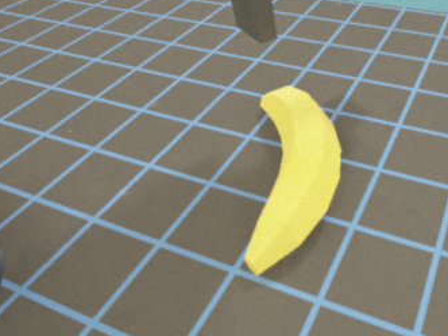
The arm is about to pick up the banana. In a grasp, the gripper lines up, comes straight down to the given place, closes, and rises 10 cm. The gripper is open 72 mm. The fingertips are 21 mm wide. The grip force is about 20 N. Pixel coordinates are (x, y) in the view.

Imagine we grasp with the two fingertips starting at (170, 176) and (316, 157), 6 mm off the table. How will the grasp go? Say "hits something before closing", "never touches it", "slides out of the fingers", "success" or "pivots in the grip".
hits something before closing
